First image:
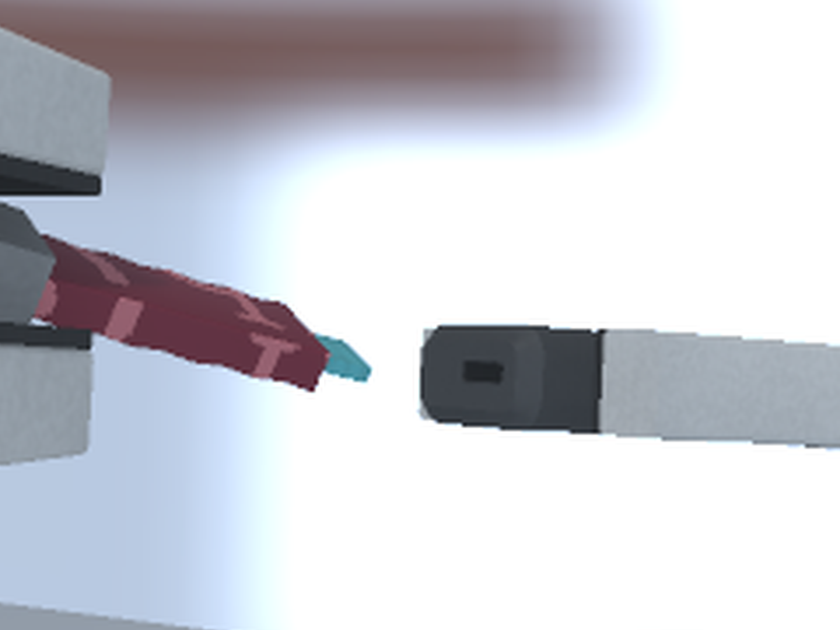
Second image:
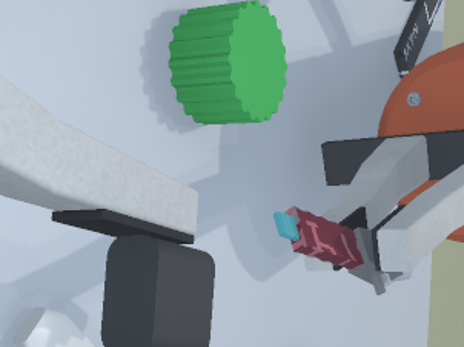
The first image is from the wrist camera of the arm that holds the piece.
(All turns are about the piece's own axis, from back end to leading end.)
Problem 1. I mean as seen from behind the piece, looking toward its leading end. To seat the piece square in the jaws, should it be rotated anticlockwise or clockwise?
Anticlockwise
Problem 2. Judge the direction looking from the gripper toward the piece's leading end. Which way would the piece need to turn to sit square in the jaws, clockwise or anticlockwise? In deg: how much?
Anticlockwise, 25°
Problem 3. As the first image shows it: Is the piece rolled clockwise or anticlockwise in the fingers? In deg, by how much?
Clockwise, 25°
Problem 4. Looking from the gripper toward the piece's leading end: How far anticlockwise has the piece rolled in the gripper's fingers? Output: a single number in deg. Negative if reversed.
-25
